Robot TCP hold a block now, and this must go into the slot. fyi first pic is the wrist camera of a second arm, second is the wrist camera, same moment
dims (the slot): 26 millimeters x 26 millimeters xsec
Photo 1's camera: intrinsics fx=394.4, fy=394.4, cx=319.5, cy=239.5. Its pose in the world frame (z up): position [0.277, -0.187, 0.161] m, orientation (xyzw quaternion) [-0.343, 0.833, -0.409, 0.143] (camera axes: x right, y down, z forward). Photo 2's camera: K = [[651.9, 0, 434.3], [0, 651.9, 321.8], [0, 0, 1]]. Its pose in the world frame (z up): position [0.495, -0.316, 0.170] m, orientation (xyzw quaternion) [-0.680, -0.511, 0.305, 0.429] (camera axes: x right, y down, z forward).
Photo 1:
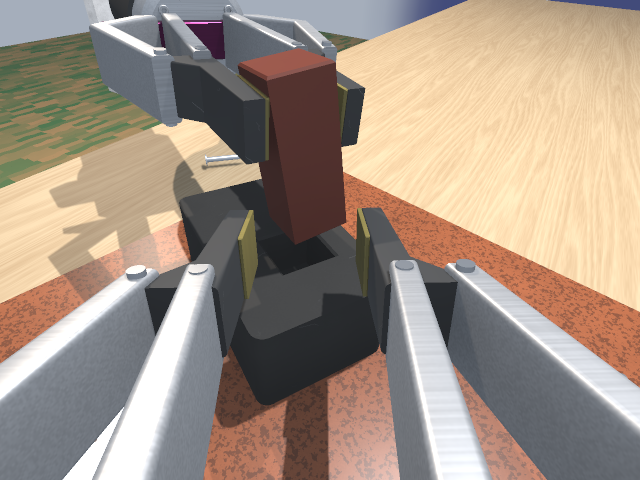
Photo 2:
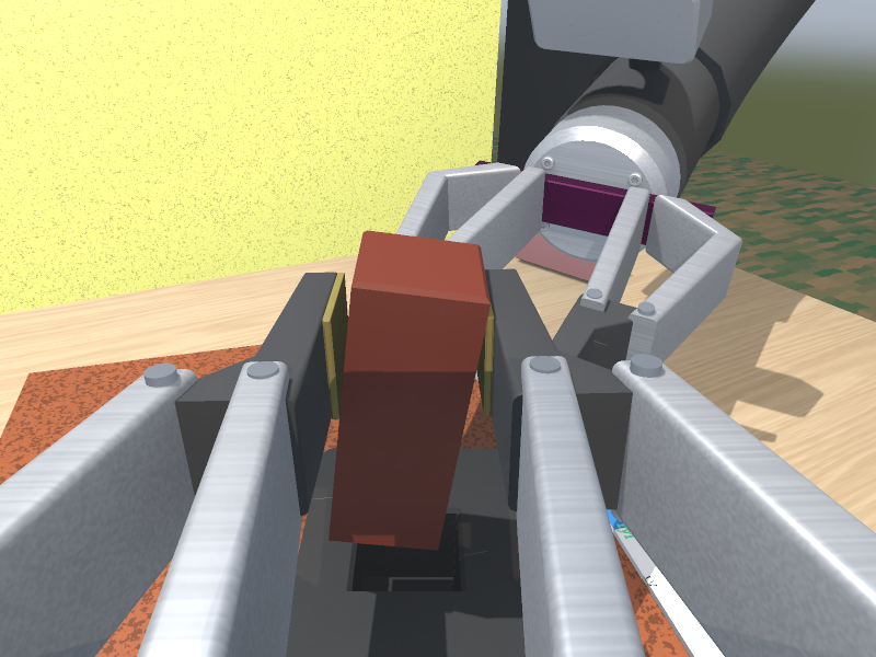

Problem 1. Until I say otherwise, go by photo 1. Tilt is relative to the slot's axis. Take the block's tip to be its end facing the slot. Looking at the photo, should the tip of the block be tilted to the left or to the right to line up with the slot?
To the left.
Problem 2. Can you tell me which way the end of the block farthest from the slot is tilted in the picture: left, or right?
Left
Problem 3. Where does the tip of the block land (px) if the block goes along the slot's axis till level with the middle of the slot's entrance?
(306, 243)
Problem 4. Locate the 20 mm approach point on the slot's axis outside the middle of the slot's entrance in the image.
(296, 210)
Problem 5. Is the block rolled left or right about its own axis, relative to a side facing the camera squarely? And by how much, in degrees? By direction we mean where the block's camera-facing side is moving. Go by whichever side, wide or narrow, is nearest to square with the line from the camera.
24 degrees right
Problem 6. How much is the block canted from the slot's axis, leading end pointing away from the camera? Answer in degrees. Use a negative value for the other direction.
0
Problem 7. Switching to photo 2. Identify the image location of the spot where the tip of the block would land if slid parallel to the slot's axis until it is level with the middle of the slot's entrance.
(386, 545)
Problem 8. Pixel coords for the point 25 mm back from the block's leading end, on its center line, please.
(397, 428)
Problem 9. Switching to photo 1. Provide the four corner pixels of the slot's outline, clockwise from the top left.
(258, 239), (307, 224), (335, 254), (283, 273)
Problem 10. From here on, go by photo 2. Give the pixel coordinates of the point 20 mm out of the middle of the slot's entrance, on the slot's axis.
(408, 484)
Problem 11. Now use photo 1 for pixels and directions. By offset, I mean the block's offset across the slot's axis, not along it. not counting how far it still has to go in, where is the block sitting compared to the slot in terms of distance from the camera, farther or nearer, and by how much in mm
farther, 3 mm
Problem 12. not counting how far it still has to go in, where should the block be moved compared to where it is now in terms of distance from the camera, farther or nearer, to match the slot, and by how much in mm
nearer, 3 mm
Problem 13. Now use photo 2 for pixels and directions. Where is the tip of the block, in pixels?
(386, 507)
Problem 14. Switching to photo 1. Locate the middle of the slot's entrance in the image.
(296, 246)
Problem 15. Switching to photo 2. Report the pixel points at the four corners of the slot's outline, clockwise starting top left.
(360, 509), (456, 510), (461, 587), (351, 587)
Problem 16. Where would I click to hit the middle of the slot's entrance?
(407, 546)
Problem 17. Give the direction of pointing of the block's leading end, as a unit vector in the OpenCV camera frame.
[-0.14, 0.85, 0.50]
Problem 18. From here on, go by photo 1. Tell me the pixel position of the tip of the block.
(307, 221)
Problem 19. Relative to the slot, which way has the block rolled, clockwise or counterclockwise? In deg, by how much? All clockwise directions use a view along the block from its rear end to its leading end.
0 degrees
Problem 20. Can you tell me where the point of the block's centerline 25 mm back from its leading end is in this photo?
(300, 171)
